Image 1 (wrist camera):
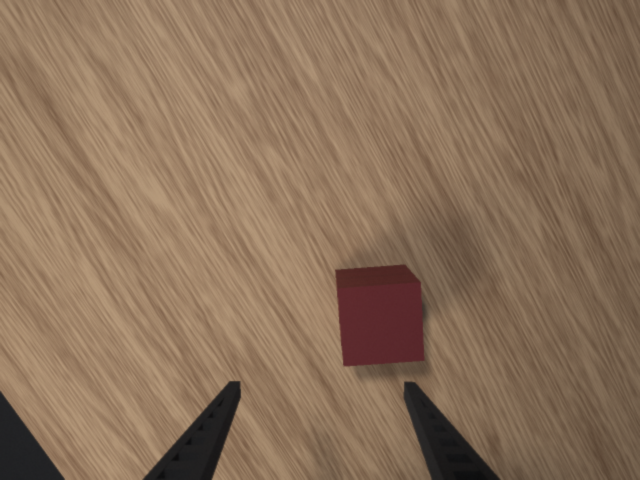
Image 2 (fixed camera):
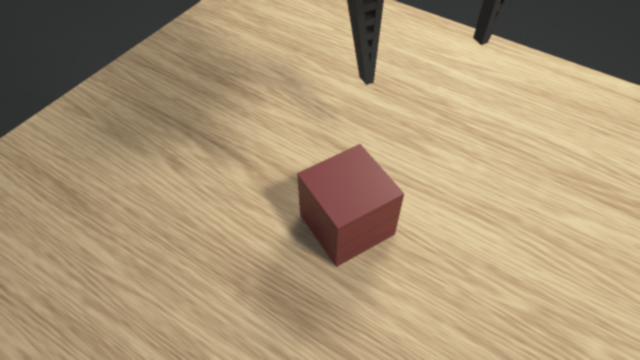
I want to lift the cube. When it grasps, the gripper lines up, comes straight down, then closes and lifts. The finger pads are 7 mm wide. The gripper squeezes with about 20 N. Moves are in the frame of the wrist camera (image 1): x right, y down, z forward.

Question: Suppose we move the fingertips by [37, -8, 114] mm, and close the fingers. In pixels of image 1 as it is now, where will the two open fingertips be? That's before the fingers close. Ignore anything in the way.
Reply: [328, 316] and [425, 316]

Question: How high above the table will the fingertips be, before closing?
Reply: 24 mm

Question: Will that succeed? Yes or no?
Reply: Yes

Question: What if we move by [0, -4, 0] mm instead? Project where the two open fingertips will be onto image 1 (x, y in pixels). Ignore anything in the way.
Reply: [240, 379] and [403, 380]

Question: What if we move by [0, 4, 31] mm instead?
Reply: [253, 374] and [390, 374]
